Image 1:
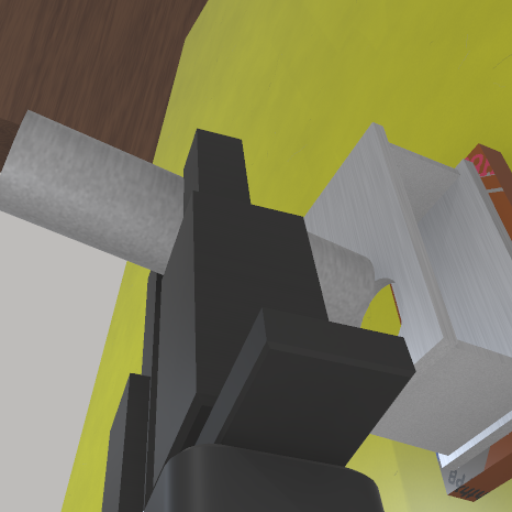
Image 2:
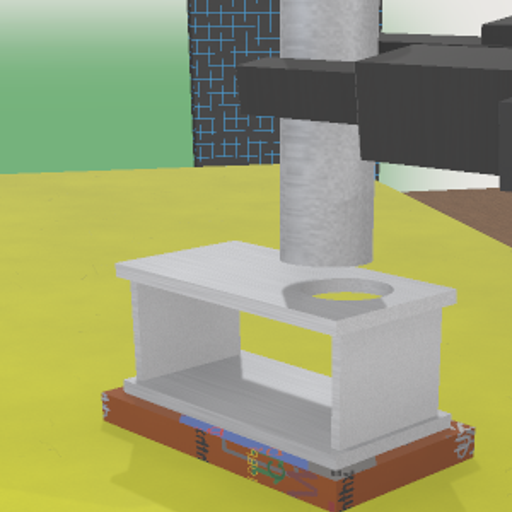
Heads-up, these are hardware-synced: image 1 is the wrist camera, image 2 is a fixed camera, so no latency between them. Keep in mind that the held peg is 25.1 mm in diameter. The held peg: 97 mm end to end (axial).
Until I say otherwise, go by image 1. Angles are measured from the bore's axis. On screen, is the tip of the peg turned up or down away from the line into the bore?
down
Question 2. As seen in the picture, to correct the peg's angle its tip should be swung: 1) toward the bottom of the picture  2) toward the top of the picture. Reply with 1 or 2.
2
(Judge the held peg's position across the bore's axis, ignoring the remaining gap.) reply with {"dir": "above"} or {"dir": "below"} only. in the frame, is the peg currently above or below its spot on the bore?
{"dir": "above"}
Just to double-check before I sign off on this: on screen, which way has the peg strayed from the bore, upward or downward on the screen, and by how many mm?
Upward, 4.1 mm
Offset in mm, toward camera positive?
-5.9 mm
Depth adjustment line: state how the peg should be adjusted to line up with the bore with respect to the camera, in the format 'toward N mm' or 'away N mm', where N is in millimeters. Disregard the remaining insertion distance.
toward 5.9 mm
